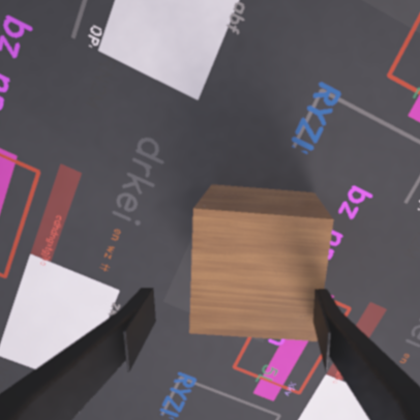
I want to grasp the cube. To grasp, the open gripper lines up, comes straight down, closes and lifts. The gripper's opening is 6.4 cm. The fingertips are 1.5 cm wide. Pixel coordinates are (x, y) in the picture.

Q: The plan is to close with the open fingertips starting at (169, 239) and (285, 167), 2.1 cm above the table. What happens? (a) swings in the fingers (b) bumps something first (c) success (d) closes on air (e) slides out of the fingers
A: e
